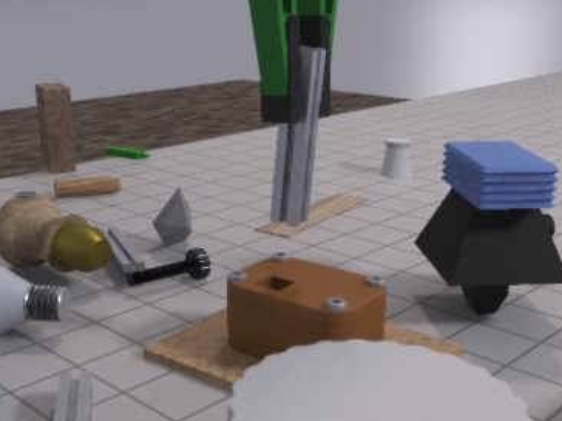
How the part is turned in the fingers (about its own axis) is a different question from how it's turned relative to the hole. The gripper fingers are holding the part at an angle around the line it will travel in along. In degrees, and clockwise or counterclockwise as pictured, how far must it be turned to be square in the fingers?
9.5 degrees, clockwise
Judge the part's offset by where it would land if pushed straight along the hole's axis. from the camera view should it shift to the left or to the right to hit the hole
to the left
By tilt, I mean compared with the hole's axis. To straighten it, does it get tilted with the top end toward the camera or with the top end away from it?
Top away
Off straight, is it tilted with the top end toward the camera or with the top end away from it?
Top toward
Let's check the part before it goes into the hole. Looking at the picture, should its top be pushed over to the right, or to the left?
Left
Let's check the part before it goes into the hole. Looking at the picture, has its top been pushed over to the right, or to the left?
Right
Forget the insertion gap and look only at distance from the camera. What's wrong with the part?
Too far from the camera.
